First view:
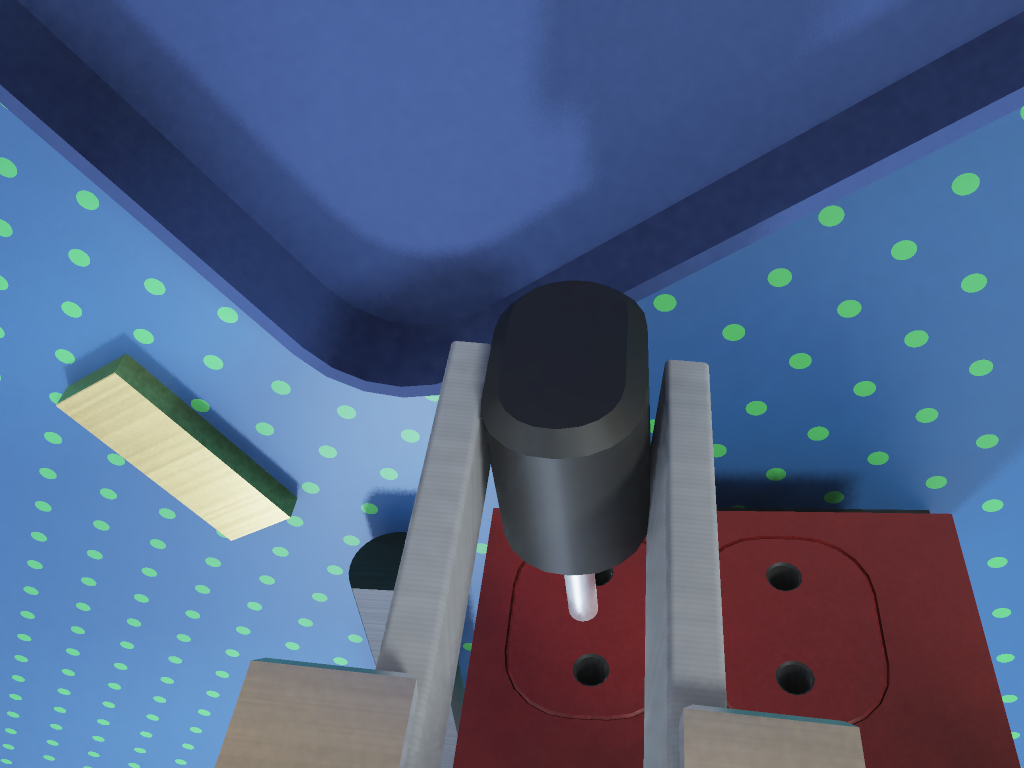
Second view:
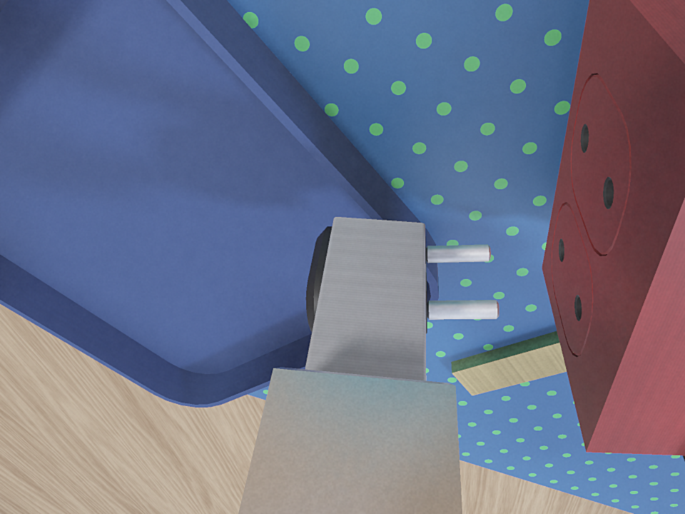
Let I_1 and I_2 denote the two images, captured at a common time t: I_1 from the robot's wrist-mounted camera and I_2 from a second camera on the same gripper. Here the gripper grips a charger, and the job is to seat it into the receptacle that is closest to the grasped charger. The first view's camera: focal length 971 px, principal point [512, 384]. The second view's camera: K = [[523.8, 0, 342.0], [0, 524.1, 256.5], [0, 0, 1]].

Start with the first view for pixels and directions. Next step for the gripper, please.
It's lined up and straight, so push it straight in.
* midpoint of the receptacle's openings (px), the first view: [593, 618]
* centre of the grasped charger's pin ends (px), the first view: [587, 558]
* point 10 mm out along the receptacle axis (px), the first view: [590, 584]
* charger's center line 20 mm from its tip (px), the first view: [578, 474]
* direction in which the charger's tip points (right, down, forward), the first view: [0.12, 0.72, 0.68]
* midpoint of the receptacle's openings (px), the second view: [569, 277]
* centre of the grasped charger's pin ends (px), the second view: [493, 279]
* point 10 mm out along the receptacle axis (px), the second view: [525, 278]
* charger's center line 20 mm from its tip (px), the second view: [410, 281]
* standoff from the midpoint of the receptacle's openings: 17.3 mm
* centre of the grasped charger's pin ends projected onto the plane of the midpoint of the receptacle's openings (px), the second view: [569, 278]
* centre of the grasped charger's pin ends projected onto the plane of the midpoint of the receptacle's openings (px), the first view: [593, 619]
